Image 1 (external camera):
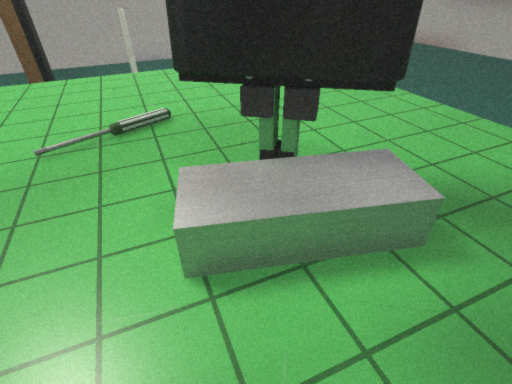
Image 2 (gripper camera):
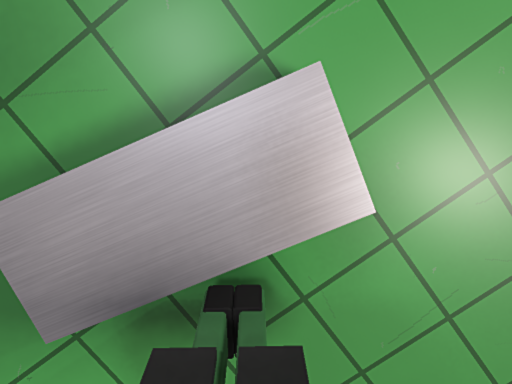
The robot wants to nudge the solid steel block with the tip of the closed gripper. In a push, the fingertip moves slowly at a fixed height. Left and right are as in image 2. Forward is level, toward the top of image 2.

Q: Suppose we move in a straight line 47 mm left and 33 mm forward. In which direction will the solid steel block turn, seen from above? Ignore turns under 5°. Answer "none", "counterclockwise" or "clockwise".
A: clockwise
